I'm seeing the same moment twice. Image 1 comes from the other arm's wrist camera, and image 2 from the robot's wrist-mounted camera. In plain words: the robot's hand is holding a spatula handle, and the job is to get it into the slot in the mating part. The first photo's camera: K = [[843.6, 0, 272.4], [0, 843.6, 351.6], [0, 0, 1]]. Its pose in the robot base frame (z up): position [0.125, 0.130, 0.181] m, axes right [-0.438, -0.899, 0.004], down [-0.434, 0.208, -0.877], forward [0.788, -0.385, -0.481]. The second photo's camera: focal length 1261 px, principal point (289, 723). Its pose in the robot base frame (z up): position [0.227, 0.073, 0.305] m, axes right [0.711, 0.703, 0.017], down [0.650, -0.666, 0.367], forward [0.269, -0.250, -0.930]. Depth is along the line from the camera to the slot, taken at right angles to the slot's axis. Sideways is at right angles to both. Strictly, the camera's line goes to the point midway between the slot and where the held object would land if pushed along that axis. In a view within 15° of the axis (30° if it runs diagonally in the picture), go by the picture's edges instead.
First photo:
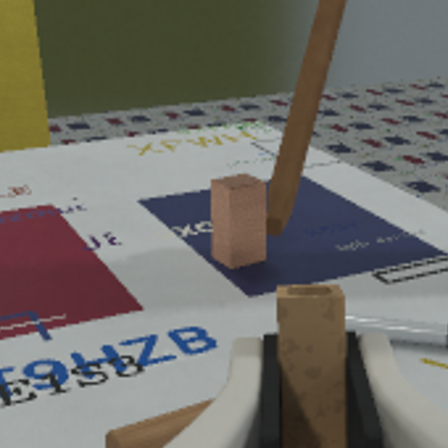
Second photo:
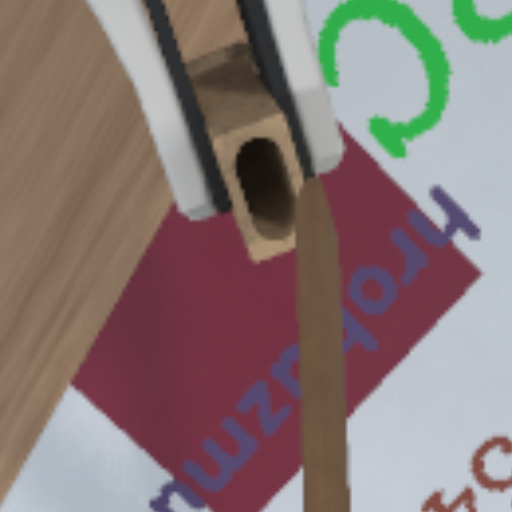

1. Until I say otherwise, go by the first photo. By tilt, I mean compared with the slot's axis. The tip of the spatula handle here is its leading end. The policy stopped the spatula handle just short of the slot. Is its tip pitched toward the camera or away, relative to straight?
Its tip is pitched toward the camera.
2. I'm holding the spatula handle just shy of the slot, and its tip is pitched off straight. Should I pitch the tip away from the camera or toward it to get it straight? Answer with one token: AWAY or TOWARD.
AWAY
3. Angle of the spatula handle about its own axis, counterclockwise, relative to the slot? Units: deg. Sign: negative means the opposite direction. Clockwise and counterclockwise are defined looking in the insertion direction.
0
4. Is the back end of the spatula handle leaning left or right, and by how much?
Right, 15°
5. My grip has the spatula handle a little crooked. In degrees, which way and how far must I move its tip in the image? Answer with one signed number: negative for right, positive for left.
-15°
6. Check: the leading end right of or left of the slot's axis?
left
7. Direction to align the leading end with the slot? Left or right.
right
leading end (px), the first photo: (273, 227)
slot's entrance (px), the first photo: (309, 290)
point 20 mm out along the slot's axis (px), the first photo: (305, 150)
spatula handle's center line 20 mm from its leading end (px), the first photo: (304, 109)
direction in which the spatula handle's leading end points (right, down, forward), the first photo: [-0.24, 0.93, -0.28]
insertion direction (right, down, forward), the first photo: [0.03, 0.98, 0.18]
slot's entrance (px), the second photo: (267, 190)
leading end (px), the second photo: (316, 195)
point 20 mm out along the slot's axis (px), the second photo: (292, 238)
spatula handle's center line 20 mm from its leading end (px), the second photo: (321, 329)
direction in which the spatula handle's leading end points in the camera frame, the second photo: [-0.02, -0.93, 0.37]
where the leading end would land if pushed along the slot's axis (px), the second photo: (303, 174)
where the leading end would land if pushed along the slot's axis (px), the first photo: (275, 291)
